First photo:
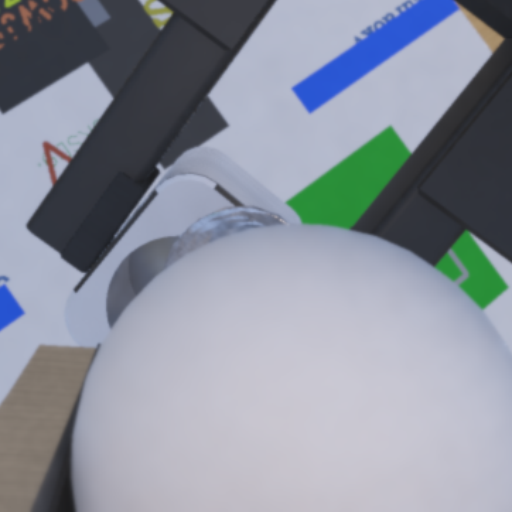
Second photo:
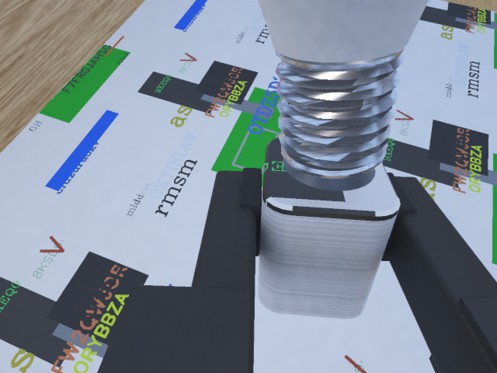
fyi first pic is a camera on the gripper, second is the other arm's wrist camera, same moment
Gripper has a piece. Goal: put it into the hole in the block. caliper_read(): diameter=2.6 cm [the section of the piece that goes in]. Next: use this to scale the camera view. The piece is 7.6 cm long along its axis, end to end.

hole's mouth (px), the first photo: [179, 308]
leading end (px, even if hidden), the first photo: [238, 279]
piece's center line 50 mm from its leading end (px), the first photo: [293, 429]
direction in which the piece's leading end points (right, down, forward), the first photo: [-0.08, -0.17, 0.98]
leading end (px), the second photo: [331, 149]
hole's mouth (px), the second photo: [328, 164]
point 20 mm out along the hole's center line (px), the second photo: [339, 101]
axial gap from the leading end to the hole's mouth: 13 mm
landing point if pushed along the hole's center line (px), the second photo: [324, 191]
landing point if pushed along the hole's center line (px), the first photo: [240, 259]

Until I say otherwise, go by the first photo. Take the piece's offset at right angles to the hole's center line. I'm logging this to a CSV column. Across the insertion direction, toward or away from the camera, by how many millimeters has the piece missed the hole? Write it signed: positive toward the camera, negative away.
11

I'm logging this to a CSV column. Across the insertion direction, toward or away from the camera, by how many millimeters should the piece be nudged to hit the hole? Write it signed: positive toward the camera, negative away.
-11

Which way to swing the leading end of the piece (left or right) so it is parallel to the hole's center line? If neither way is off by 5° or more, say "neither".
right

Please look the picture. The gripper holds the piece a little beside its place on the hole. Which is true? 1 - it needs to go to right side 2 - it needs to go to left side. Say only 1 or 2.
2
